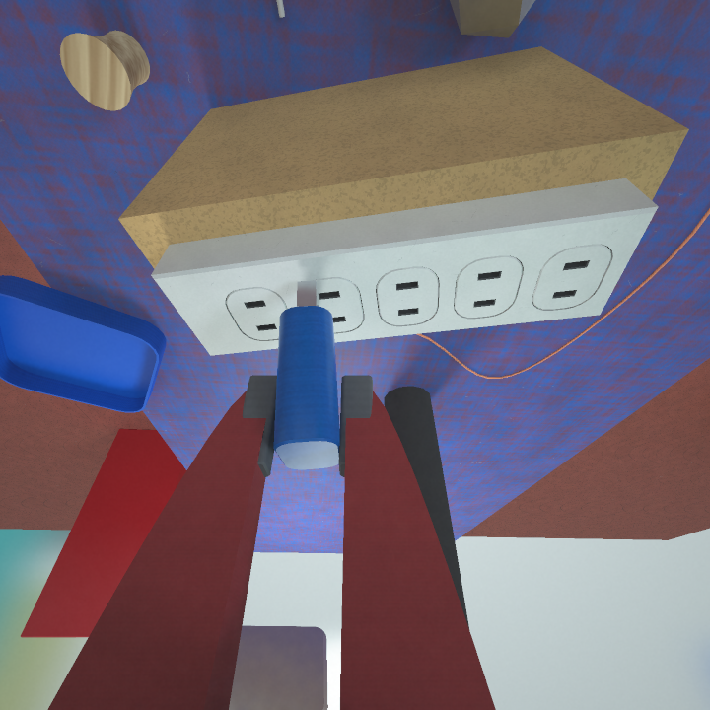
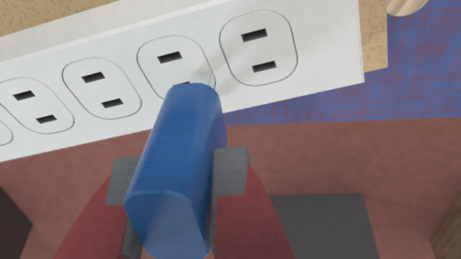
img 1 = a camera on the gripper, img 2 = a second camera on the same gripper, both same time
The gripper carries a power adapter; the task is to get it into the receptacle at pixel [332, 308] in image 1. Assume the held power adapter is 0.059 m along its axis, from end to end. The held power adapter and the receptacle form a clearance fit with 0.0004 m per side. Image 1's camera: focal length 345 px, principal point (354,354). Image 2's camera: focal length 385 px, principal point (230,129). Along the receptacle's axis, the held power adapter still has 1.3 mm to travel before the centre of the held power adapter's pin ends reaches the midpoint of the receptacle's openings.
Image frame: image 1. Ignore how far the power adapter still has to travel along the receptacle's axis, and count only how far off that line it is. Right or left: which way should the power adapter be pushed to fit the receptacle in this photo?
It should be pushed to the right.
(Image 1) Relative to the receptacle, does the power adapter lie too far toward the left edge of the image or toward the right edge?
It lies too far toward the left edge.
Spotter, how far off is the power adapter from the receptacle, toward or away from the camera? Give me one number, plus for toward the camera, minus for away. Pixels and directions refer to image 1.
+6.7 mm
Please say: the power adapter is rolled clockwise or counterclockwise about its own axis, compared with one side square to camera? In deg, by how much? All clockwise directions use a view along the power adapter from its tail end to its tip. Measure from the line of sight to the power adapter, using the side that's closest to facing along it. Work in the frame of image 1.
Counterclockwise, 6 degrees
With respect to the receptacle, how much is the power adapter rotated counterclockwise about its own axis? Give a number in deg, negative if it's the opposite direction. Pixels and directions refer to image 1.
-9
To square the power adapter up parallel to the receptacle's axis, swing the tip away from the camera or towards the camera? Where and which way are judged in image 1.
Away
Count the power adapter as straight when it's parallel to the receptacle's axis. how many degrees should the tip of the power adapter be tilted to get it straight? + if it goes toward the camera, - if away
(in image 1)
-7°
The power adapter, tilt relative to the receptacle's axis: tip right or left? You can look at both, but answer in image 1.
Left
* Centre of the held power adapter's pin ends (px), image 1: (308,294)
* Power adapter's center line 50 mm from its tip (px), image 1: (309,426)
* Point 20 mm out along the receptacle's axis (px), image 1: (330,347)
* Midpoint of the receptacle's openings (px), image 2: (177,72)
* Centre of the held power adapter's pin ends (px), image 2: (205,89)
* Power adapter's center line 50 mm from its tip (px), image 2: (175,201)
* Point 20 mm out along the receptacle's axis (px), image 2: (170,113)
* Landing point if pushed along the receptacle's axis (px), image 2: (206,87)
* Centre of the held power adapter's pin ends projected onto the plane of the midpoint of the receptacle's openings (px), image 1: (308,291)
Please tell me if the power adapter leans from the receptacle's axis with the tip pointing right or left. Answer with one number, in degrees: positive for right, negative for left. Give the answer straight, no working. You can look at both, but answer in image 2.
6
